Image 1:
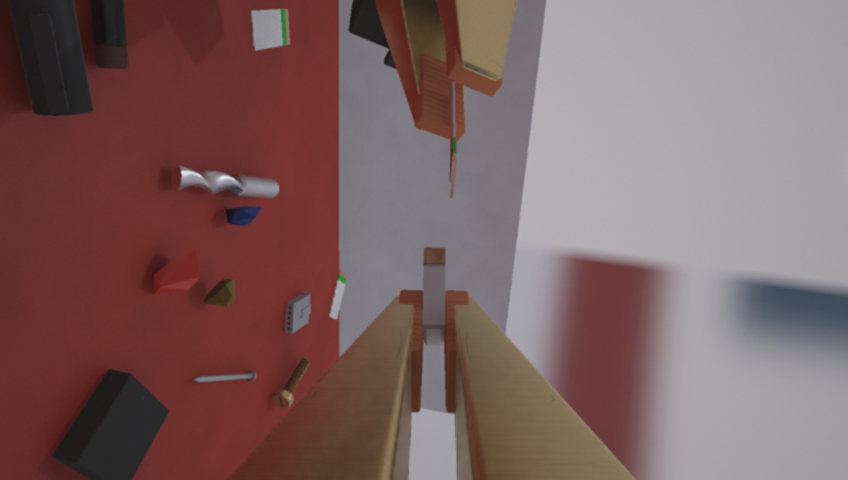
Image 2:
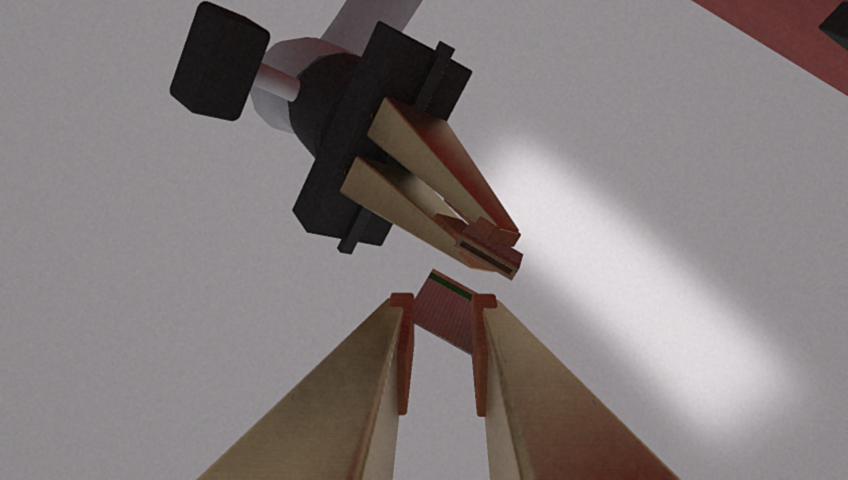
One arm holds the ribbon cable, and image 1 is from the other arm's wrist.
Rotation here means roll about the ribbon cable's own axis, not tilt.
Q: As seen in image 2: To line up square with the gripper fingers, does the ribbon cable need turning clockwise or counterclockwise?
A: Counterclockwise
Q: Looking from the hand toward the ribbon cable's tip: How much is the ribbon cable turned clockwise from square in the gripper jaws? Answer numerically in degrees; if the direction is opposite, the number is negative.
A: 27
